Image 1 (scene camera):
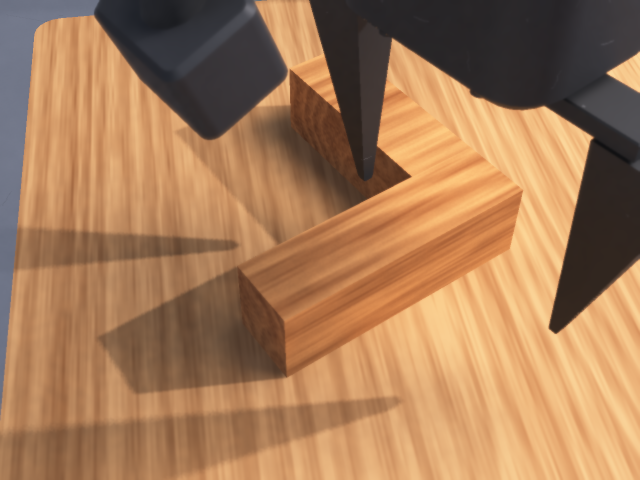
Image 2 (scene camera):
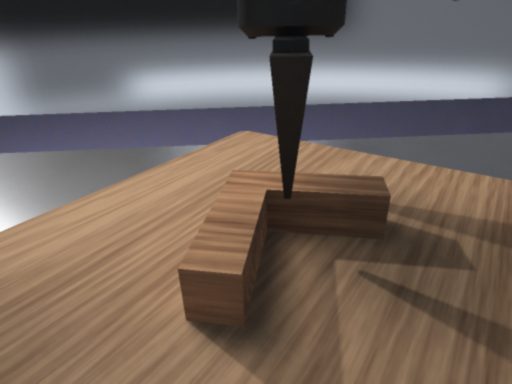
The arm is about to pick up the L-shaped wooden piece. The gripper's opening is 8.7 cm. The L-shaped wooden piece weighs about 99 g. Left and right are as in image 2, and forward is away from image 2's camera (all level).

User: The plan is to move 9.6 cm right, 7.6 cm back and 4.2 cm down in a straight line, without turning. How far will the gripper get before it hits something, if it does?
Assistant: About 9.6 cm
